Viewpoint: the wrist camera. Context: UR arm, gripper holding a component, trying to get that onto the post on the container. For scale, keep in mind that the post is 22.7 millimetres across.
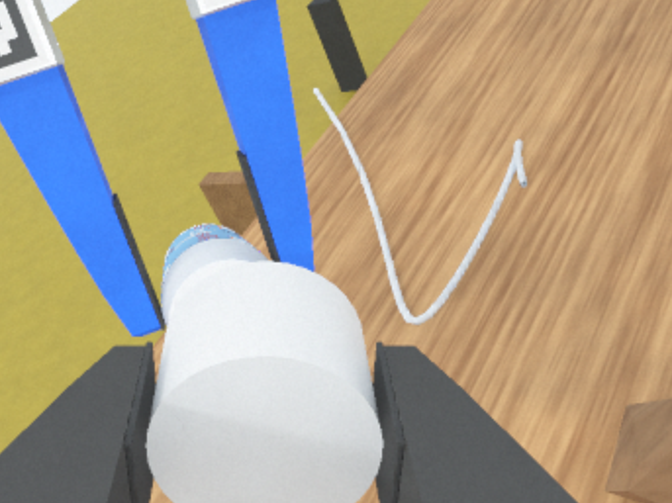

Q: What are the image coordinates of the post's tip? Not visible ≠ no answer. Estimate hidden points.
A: x=231, y=321
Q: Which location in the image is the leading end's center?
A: x=264, y=347
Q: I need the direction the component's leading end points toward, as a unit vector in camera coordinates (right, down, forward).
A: [0.00, -0.53, 0.85]
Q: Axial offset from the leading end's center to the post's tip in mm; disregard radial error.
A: Hard to tell from nearly end-on: roughly 28 to 44 mm. A look from the side would help.
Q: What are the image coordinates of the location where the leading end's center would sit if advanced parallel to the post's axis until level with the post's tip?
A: x=244, y=311
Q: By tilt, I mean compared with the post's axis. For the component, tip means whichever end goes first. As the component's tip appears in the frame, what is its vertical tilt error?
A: Tip tilted up
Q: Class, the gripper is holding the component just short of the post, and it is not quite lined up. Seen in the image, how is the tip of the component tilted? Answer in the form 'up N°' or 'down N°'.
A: up 23°
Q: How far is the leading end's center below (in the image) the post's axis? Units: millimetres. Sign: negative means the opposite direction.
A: -1.9
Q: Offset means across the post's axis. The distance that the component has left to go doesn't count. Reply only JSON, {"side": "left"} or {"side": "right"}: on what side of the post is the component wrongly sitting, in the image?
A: {"side": "right"}
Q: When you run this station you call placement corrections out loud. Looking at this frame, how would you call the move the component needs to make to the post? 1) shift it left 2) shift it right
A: 1
